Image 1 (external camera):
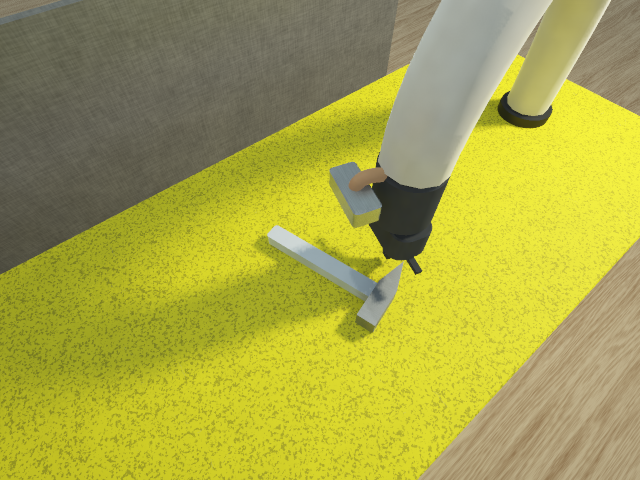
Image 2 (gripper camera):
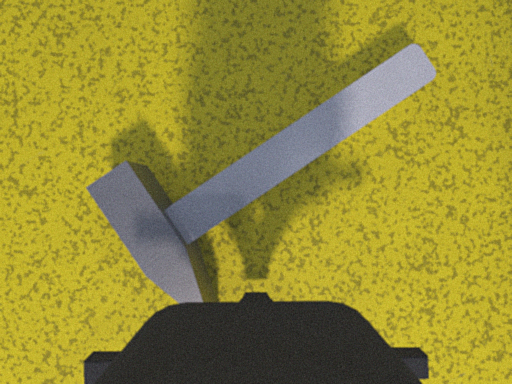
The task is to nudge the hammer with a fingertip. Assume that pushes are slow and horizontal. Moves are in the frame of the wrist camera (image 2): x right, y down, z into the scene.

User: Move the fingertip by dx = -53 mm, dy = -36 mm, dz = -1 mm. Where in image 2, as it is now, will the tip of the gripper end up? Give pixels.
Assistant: [164, 236]

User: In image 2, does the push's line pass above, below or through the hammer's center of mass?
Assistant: Below it

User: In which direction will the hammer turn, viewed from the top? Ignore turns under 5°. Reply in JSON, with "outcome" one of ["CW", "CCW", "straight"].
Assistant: {"outcome": "CW"}

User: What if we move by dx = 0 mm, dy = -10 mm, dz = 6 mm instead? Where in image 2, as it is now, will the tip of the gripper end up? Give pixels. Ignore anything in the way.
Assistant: [256, 276]

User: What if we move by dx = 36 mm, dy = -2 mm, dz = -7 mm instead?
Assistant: [321, 301]

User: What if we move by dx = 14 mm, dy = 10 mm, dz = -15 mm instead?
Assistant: [283, 329]
